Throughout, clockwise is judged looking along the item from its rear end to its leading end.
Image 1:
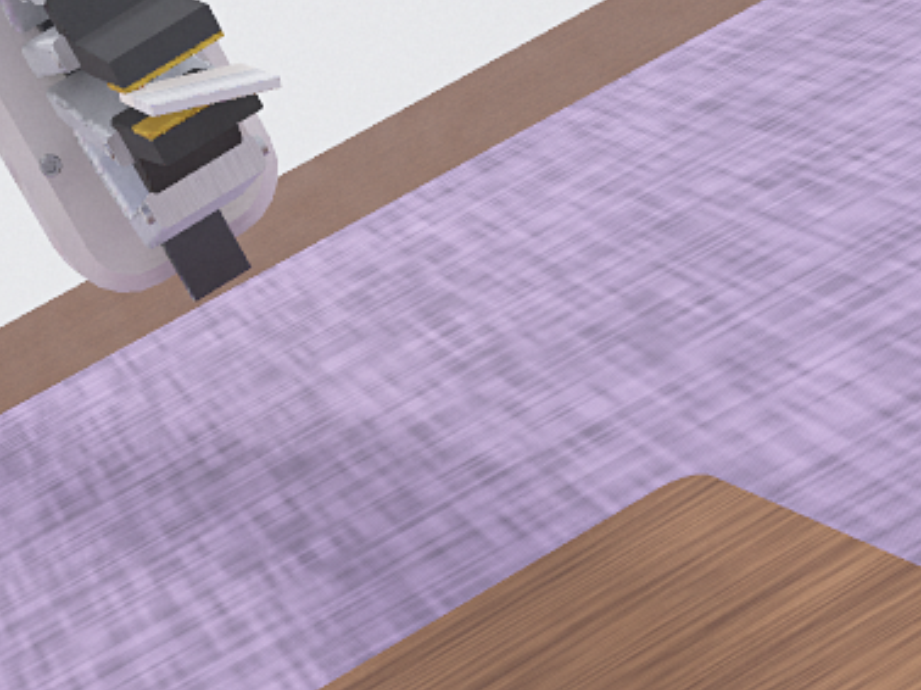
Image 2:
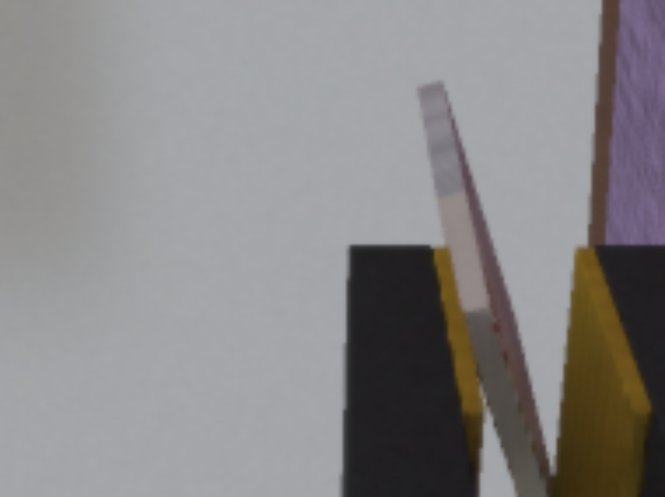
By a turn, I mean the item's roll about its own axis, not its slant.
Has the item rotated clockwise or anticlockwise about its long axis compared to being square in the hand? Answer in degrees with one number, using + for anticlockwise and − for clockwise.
18

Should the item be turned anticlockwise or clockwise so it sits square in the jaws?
clockwise
